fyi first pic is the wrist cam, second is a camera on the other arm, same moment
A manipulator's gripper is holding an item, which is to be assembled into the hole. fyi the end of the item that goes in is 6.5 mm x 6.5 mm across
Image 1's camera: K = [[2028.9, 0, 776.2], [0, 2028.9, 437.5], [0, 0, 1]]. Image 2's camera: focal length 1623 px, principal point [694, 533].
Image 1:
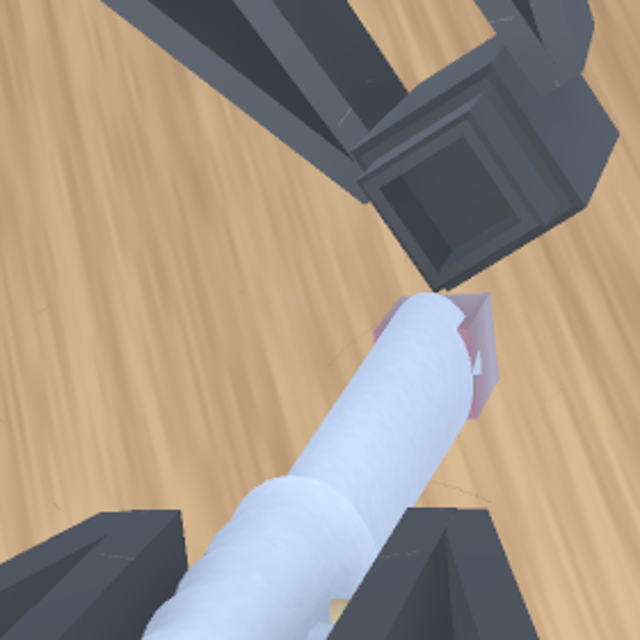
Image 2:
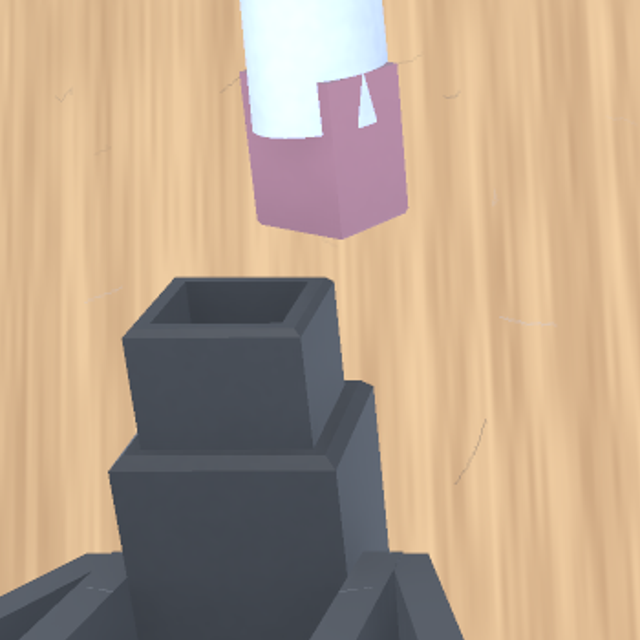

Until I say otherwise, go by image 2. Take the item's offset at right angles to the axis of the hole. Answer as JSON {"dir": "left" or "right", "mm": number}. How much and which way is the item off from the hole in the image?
{"dir": "right", "mm": 6.5}

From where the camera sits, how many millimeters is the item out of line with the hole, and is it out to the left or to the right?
6.5 mm, to the right

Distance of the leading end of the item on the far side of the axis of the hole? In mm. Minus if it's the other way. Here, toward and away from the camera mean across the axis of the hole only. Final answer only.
6.4

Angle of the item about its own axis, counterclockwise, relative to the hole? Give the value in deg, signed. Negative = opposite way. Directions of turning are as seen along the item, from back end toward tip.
-28.6
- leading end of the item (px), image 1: [451, 336]
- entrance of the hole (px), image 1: [450, 205]
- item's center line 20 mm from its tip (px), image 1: [391, 429]
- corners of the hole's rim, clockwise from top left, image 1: [379, 188], [463, 135], [521, 221], [437, 273]
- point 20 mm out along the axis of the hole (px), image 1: [394, 282]
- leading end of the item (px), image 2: [334, 218]
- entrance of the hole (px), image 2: [231, 301]
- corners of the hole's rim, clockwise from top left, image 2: [185, 281], [308, 281], [281, 323], [149, 323]
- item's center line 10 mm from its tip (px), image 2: [317, 53]
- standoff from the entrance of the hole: 2.7 mm
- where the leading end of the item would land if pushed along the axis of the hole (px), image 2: [338, 261]
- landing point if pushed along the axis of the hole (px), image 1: [457, 325]

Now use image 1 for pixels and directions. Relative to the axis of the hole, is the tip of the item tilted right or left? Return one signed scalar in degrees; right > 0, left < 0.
0.8

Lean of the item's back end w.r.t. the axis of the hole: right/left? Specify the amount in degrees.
0.8 degrees left
